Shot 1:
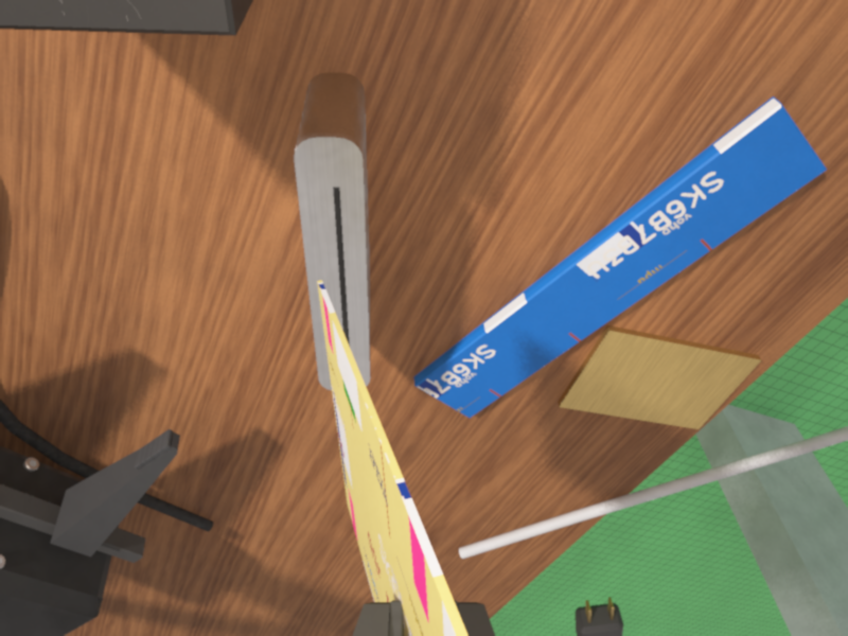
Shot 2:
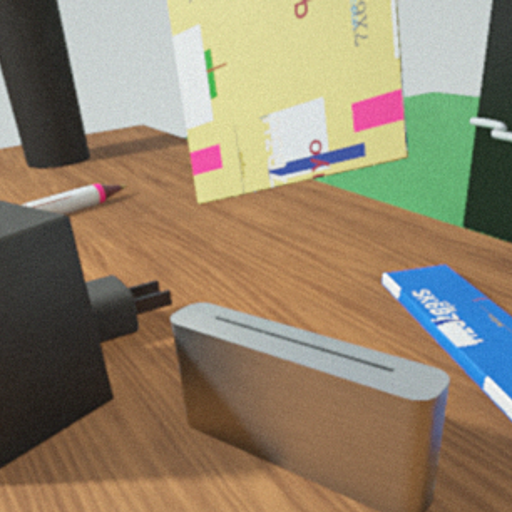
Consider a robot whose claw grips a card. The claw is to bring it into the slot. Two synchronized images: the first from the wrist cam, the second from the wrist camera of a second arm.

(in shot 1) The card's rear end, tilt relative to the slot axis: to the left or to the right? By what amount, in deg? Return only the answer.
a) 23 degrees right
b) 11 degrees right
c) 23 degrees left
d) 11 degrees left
b

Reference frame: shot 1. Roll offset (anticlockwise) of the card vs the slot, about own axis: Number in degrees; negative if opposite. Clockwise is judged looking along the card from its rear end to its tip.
2

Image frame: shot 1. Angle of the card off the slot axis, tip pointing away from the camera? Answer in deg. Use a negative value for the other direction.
17

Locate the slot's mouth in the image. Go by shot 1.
x=342, y=283

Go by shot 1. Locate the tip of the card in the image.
x=335, y=402

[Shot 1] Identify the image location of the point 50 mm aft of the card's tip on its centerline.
x=398, y=599

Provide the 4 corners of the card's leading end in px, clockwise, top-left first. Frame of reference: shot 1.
x=317, y=287, x=322, y=286, x=350, y=498, x=346, y=498

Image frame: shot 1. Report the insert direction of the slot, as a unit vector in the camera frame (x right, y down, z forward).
[-0.06, -0.66, 0.75]

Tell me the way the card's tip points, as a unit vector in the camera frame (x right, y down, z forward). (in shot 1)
[-0.29, -0.42, 0.86]

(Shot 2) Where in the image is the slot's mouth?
x=295, y=341

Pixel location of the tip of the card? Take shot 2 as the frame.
x=289, y=184

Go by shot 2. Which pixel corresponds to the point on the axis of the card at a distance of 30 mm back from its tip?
x=271, y=29

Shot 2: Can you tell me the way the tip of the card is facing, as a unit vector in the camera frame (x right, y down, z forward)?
[0.14, 0.96, 0.24]

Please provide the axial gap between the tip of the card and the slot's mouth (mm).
38.6 mm

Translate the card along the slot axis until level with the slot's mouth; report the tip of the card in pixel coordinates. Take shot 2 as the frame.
x=295, y=341

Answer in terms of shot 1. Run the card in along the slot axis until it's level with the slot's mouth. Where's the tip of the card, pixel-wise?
x=342, y=283

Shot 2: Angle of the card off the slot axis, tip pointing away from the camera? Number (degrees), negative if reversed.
-20

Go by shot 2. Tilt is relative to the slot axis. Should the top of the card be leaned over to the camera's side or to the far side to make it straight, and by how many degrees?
To the camera's side, 20 degrees.
